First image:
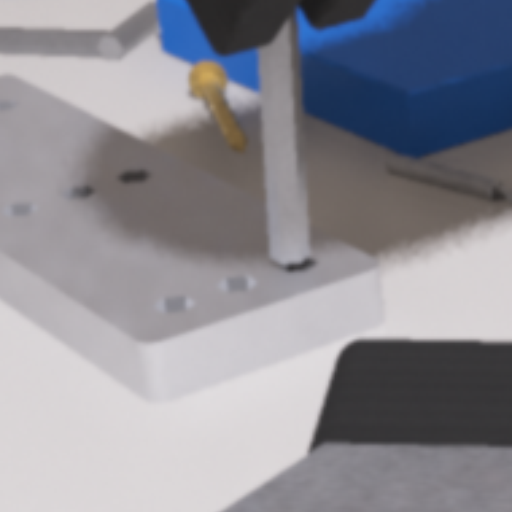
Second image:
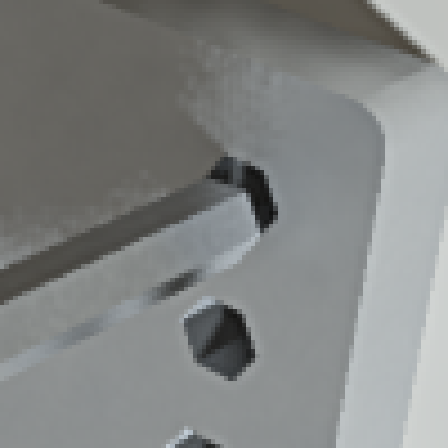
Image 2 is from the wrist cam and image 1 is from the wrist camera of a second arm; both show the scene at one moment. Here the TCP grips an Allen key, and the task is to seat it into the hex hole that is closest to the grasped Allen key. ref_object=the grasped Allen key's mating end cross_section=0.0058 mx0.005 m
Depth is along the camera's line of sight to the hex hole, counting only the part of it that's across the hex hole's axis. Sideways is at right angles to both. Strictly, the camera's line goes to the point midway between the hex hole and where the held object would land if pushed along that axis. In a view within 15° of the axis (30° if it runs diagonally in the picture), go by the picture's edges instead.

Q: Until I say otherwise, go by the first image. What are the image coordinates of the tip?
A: (290, 258)
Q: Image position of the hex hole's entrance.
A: (297, 264)
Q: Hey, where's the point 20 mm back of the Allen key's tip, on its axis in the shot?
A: (283, 127)
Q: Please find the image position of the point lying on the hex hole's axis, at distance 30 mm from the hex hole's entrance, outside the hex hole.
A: (277, 65)
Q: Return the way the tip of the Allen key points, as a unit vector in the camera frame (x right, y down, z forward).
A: [0.00, 0.87, 0.49]
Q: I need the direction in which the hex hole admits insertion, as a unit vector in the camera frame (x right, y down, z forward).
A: [0.04, 0.87, 0.49]
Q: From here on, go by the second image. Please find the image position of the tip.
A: (225, 218)
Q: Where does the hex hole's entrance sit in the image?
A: (239, 198)
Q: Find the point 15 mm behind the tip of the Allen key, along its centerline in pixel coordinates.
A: (84, 285)
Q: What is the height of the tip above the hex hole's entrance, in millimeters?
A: 1.2
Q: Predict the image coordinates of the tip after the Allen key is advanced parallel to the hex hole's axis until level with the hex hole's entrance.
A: (235, 213)
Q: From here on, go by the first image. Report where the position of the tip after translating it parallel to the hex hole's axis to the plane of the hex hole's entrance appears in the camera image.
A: (290, 266)
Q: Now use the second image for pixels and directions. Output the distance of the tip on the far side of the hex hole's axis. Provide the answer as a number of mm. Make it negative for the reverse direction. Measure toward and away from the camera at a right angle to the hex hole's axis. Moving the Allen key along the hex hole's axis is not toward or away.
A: 0.8
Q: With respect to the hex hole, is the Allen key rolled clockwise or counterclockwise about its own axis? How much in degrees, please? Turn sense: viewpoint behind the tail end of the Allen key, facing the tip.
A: 2° counterclockwise
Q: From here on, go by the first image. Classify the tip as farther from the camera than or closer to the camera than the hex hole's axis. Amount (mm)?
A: 0.5 mm closer
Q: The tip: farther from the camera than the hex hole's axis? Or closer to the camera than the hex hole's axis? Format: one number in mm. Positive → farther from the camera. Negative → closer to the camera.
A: -0.5
